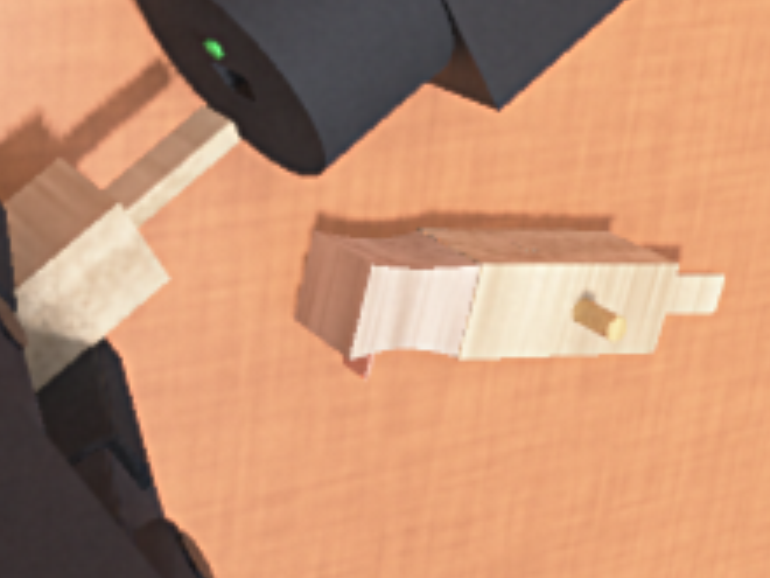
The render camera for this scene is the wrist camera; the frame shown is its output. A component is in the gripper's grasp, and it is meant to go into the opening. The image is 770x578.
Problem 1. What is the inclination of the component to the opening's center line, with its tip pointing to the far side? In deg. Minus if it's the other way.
0
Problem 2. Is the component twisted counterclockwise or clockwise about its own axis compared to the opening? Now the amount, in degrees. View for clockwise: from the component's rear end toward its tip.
Unclear from this view: somewhere between 27° clockwise and 3° counterclockwise. A closer look or another angle would help.
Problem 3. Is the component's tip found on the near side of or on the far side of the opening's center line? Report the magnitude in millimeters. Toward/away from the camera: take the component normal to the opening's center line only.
Far side, 6.4 mm
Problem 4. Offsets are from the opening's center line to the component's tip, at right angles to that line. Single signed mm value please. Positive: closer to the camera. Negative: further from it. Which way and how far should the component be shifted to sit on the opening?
6.4
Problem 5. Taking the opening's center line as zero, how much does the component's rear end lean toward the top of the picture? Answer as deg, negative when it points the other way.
0
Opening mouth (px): [235, 82]
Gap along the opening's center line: 2.0 mm
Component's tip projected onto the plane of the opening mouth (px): [237, 111]
